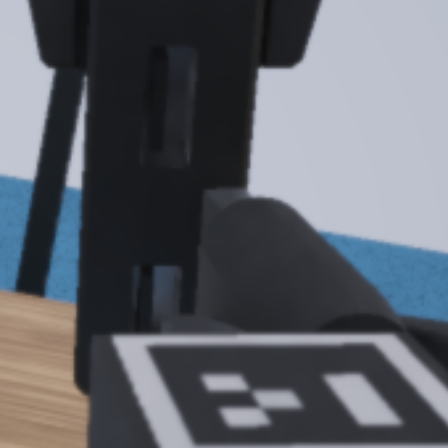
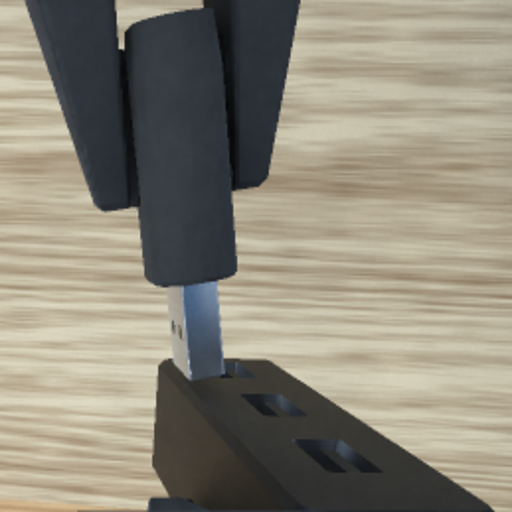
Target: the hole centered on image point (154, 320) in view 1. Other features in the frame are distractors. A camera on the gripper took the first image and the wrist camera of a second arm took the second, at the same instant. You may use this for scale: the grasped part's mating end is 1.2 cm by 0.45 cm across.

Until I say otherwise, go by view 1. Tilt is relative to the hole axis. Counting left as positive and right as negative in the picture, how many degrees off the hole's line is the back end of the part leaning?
-9°
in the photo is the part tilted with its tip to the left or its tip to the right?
left
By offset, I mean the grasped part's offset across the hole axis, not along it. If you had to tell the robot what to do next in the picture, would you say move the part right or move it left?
I'd say move it left.
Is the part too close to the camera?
Yes.
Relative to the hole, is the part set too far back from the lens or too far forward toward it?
Too far forward toward the lens, 8.0 mm.
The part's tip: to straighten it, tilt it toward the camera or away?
Away, by 2°.
